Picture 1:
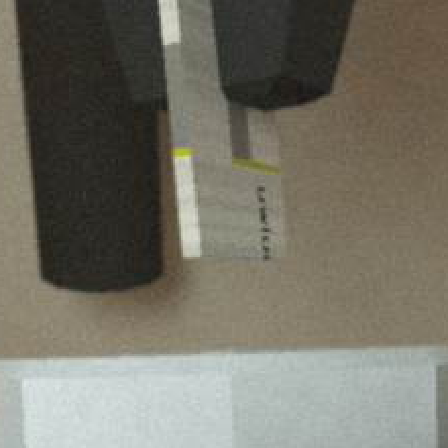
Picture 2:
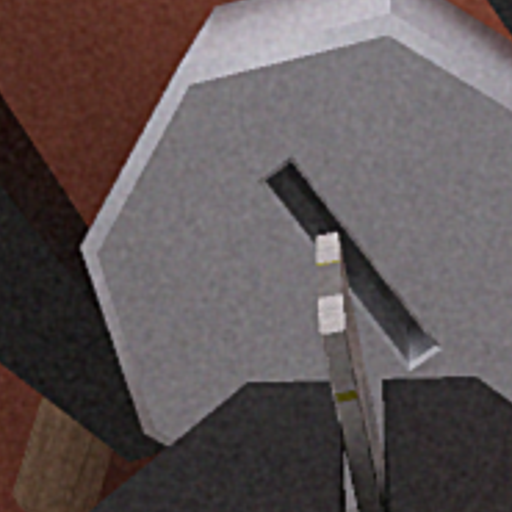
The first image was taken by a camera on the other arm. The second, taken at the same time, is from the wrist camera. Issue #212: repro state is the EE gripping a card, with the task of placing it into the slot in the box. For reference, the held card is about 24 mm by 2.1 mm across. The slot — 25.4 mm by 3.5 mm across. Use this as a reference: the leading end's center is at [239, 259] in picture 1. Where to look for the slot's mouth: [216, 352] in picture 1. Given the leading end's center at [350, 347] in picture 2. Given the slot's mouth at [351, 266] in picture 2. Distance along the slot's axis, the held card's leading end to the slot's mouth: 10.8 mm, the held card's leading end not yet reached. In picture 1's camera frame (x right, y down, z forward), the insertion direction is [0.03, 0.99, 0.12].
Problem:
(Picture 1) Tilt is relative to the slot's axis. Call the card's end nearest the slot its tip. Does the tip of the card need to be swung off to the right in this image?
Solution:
No.
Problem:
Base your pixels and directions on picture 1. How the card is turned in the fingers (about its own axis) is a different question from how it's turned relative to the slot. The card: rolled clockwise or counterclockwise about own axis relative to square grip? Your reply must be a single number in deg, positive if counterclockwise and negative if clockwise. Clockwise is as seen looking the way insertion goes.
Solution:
10
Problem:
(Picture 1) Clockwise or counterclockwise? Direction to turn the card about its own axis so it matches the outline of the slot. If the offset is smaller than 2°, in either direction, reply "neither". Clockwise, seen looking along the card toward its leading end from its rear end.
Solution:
counterclockwise
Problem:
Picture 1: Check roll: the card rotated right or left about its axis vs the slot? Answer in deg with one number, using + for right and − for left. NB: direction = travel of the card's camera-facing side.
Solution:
-26
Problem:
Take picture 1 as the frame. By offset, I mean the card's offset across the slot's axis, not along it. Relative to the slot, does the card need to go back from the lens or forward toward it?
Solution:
Forward toward the lens, 4 mm.
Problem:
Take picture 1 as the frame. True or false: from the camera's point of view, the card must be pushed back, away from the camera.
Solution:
False
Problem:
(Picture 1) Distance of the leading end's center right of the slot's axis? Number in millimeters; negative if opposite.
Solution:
3
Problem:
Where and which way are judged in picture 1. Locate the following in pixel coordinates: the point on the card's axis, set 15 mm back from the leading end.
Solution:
[227, 127]
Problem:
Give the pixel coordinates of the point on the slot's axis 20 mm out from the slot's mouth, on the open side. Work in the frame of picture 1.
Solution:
[209, 174]
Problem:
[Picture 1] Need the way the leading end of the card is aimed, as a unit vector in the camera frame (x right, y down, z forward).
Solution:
[0.08, 0.99, 0.13]
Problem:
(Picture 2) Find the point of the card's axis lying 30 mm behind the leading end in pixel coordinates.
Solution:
[360, 456]
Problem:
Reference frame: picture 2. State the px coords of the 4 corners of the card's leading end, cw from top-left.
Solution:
[316, 235], [337, 231], [383, 452], [363, 456]
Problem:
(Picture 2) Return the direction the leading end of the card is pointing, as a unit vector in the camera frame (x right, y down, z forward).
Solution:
[-0.08, -0.35, 0.93]
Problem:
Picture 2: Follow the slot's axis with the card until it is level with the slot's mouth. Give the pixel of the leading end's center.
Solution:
[352, 313]
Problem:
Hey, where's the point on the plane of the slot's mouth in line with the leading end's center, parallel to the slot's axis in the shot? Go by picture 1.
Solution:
[243, 351]
